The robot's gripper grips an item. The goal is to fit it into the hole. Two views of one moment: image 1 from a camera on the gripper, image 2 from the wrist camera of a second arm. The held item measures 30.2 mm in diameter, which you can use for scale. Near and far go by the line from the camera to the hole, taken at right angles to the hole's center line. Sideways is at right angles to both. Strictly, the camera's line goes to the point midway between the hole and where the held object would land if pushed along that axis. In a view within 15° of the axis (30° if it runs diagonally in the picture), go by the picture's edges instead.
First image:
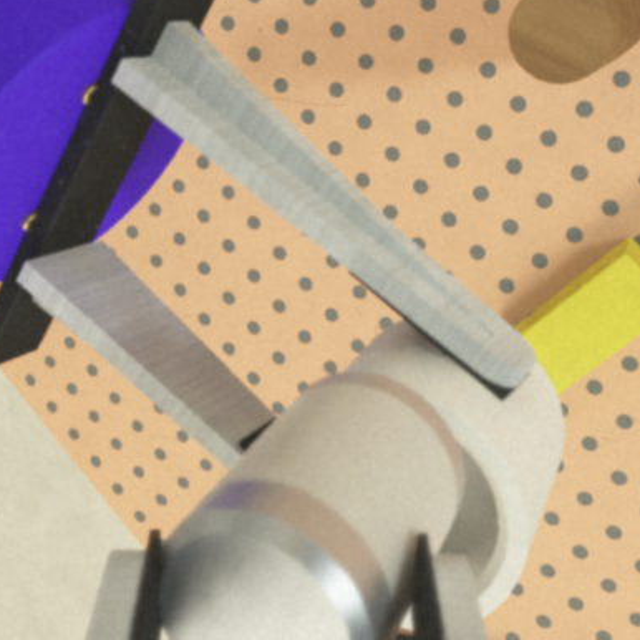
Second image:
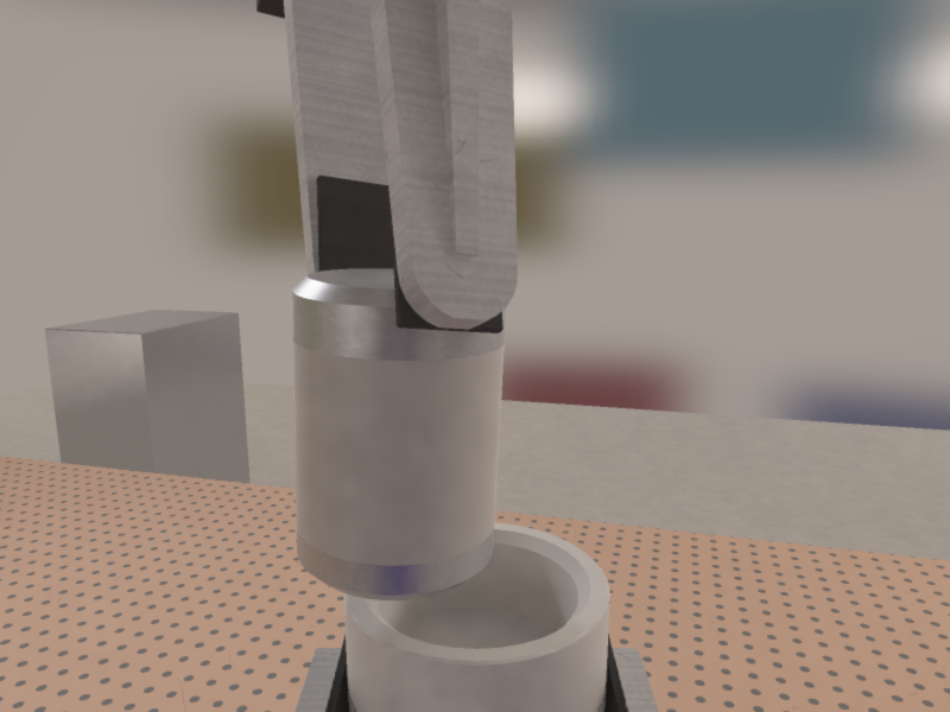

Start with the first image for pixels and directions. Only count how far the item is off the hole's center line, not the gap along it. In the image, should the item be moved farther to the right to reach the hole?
Yes

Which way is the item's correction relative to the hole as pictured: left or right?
Right

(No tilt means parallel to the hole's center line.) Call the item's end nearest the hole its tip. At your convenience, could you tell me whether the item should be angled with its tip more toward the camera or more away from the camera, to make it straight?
Away

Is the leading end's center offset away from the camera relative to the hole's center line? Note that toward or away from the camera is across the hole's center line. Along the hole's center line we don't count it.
no

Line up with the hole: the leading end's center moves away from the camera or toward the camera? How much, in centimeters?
away, 1.3 cm
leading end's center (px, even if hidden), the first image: (375, 454)
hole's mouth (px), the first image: (395, 511)
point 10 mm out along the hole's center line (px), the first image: (375, 543)
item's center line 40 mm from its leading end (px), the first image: (264, 613)
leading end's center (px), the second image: (396, 554)
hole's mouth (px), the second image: (476, 579)
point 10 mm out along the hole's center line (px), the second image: (476, 525)
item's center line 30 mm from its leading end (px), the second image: (399, 368)
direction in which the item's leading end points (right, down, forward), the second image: [-0.04, 0.97, 0.23]
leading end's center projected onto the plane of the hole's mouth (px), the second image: (397, 606)
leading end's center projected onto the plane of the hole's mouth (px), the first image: (393, 429)

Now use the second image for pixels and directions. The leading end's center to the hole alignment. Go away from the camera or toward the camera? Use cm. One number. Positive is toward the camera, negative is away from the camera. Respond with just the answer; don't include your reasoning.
-0.7

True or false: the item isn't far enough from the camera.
True
